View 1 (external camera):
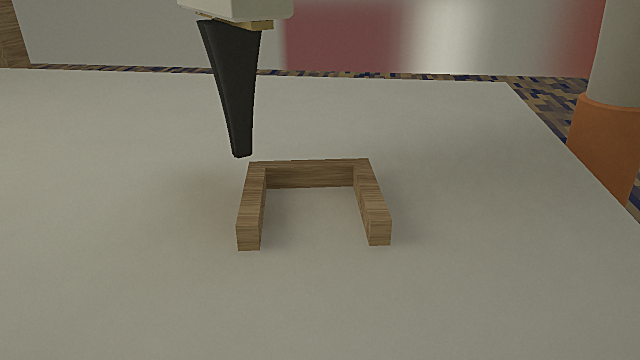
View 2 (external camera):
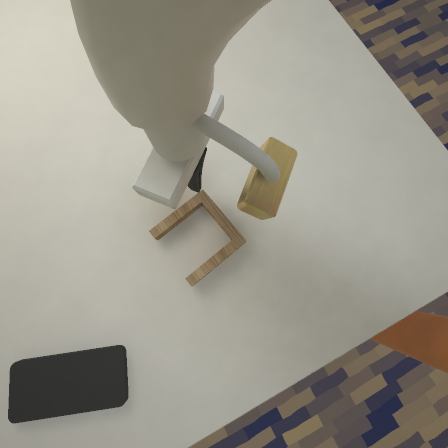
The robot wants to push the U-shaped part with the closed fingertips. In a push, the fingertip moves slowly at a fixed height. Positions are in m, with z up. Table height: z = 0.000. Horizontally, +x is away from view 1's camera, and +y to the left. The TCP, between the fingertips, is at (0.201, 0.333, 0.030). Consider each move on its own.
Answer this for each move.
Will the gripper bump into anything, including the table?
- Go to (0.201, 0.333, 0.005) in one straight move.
Yes
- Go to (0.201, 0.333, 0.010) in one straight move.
Yes
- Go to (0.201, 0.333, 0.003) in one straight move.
Yes
